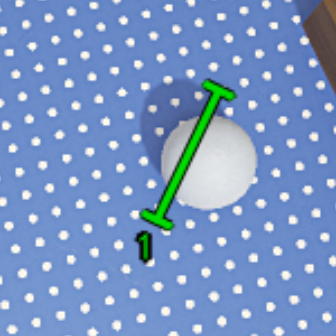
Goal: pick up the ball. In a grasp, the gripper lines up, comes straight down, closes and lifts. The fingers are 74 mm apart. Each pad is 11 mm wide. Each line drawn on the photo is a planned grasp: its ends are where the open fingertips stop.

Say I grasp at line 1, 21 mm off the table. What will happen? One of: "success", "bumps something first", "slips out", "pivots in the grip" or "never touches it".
success
